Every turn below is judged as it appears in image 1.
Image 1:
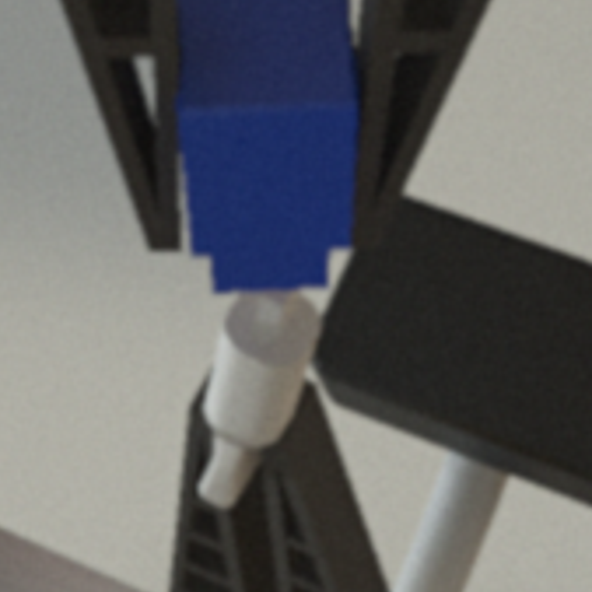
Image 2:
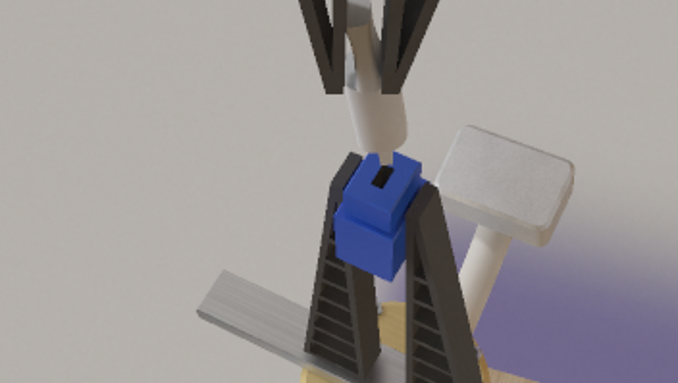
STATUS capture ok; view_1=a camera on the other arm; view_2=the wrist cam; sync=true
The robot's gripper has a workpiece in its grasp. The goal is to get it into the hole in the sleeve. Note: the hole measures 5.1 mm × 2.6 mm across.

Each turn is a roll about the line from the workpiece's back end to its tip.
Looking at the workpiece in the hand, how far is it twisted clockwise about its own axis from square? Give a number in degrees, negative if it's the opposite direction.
-0.7
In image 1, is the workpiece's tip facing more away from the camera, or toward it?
Toward
